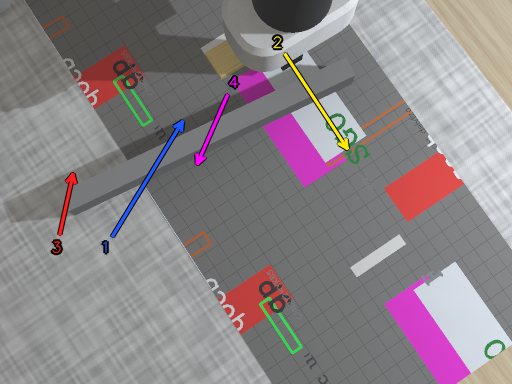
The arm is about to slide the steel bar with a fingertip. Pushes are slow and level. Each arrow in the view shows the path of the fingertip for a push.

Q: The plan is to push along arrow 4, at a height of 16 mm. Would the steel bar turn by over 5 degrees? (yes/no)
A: no
